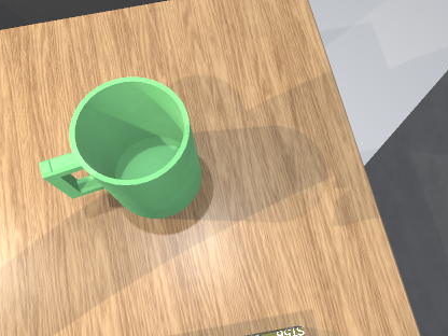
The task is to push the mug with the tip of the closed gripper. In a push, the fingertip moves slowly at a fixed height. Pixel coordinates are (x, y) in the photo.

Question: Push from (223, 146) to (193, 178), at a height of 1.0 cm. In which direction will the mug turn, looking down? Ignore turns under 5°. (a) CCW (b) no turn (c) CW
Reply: c
